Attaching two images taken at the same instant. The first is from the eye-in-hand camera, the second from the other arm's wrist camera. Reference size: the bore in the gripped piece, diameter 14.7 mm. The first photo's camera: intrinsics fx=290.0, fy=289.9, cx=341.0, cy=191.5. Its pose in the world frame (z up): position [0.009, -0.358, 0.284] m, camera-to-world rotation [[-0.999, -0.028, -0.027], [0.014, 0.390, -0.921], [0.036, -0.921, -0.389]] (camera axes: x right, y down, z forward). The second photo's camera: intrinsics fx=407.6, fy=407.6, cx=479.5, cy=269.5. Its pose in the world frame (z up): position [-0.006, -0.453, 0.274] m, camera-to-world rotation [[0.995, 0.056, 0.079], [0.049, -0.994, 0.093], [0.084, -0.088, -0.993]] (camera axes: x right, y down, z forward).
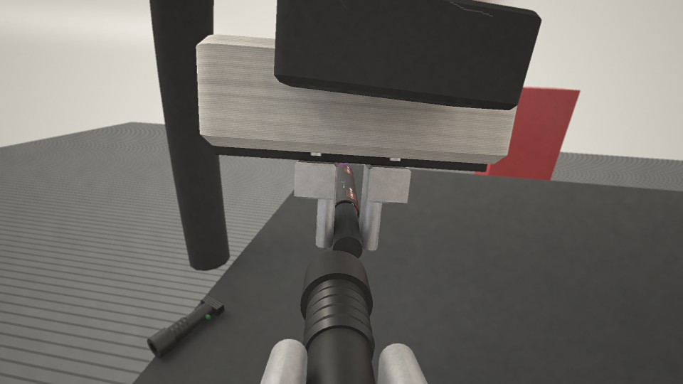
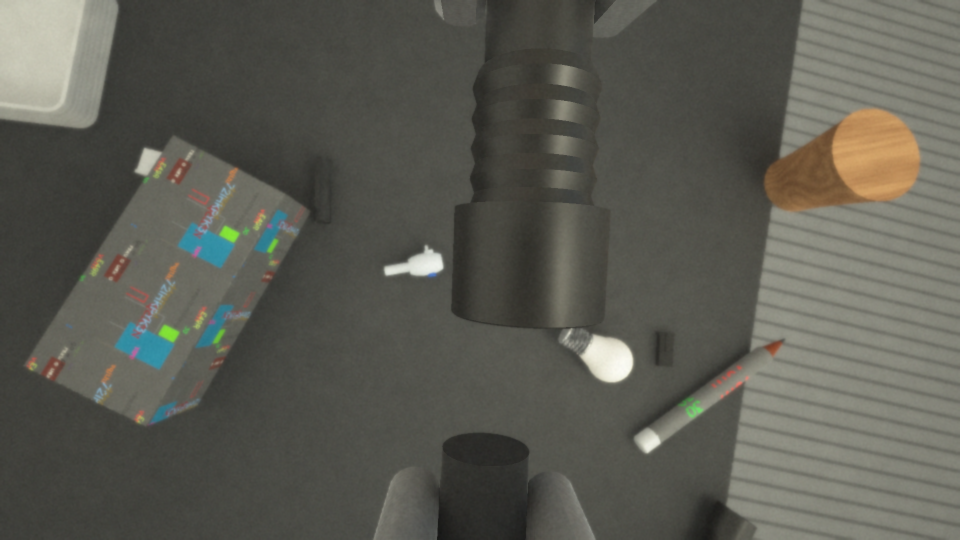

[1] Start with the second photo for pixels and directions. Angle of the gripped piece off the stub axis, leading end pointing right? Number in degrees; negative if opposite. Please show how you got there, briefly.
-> Leading end at (526, 314)
30 mm back along its center line: (534, 133)
If it were straight, that would be at (534, 139)
The difference has a component of 1.2 px left
At about 5.97 px/mm, that's 1.2 / 5.97 = 0.2 mm
Its back end leans asin(0.2 / 30) = 0° that way
Answer: 0

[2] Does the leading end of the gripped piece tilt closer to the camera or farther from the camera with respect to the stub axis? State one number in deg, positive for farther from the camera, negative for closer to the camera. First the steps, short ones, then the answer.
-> If it were straight, the gripped piece would be seen about 87° from end-on
It's seen about 81° from end-on
Its back end leans 87 - 81 = 6° closer to the camera, so its leading end points farther from the camera
Answer: 6

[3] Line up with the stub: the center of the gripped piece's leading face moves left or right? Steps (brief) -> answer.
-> Leading end at (526, 314), stub at (485, 447)
Gap along the axis ≈ 22.3 mm
Pushed straight on, it lands at (520, 449)
Its miss has a component of 34.4 px right
Scale that way ≈ 6.07 px/mm
Offset = 34.4 / 6.07 = 5.7 mm
Answer: left
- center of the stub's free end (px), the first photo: (347, 250)
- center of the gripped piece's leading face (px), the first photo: (335, 278)
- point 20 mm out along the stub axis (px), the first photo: (349, 276)
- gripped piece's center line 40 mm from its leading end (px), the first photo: (339, 357)
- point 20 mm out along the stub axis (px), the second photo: (491, 326)
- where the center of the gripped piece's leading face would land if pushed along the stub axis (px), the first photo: (335, 249)
